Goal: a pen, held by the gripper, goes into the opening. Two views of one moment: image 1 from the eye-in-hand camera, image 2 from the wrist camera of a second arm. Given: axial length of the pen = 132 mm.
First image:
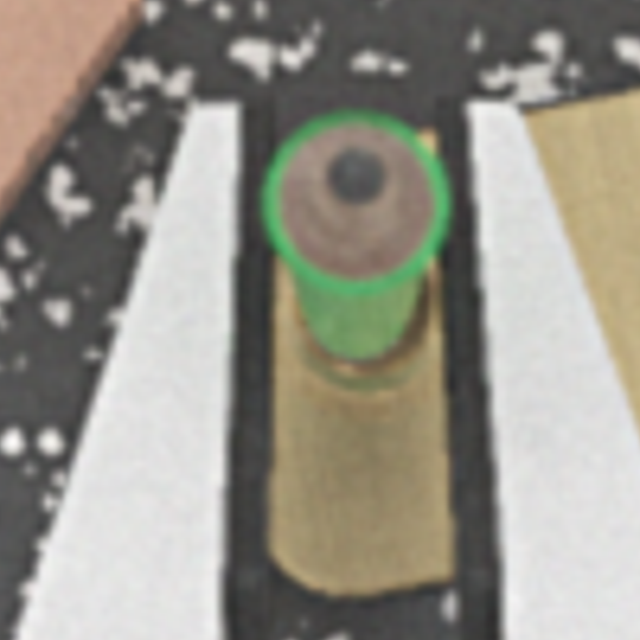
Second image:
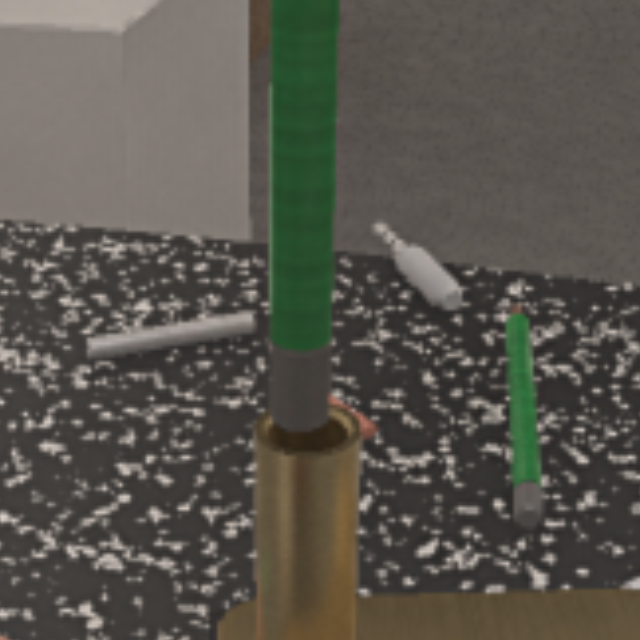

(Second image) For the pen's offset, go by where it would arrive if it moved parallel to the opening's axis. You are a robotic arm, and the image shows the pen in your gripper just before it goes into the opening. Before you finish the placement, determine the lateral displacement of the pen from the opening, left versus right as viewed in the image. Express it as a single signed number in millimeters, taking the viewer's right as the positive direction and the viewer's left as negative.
-1.1 mm
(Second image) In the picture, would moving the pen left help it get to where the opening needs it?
No
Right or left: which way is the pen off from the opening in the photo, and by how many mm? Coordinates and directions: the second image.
Left, 1.1 mm
